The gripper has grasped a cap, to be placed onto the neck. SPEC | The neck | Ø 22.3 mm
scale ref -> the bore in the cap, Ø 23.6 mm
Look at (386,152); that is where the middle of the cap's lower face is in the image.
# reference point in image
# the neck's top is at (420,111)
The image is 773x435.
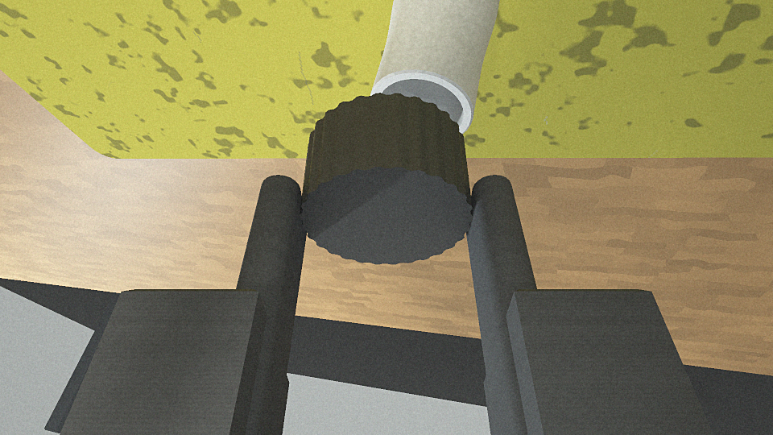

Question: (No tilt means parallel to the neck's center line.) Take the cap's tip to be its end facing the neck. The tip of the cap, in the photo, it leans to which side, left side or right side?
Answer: left
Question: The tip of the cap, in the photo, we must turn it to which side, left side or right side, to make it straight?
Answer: right
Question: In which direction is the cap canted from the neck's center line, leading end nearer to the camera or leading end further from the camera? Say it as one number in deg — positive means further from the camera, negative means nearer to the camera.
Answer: +6
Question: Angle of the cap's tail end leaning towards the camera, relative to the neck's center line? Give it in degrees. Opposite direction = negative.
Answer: +6
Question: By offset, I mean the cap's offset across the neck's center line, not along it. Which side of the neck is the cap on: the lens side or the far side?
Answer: the lens side
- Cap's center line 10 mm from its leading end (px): (386,195)
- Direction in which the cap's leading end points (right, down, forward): [0.00, -0.82, 0.57]
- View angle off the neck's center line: 48°
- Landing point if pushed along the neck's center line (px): (403,87)
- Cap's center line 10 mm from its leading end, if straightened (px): (374,197)
